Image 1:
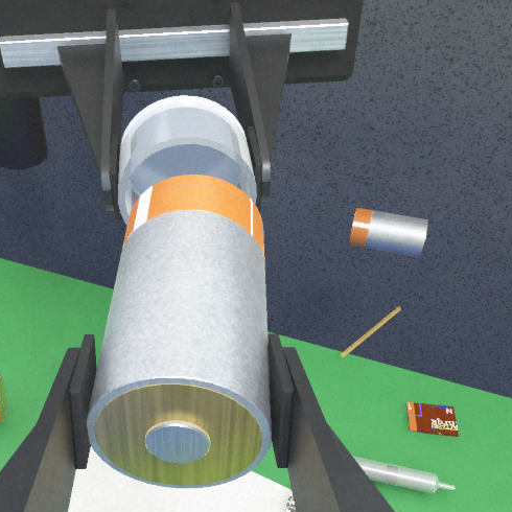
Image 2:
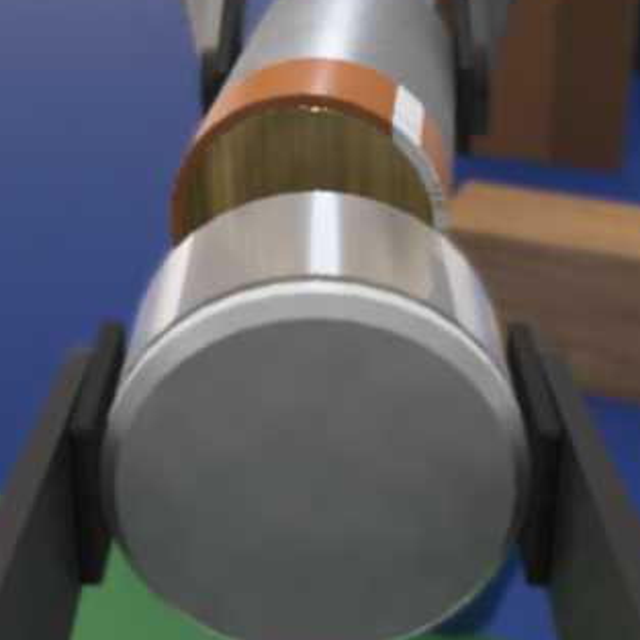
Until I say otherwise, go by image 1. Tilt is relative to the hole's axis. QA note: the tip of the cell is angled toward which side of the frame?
Right
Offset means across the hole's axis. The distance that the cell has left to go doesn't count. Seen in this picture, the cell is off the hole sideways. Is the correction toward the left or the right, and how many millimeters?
Toward the left, 1.3 mm
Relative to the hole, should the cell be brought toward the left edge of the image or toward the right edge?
It should be brought toward the left edge.
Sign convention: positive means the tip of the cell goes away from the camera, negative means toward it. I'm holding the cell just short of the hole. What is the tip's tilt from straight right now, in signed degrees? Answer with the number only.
2
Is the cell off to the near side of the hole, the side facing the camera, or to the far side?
near
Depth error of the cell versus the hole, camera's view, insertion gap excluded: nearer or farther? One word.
nearer
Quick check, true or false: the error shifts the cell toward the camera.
True
